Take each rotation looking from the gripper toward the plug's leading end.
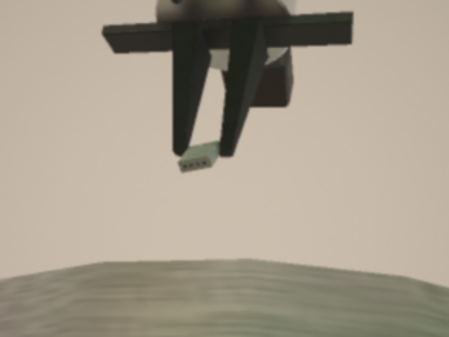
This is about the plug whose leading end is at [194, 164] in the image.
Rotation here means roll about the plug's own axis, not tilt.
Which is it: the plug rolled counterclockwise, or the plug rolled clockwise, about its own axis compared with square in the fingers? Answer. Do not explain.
Clockwise
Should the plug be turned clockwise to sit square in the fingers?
No
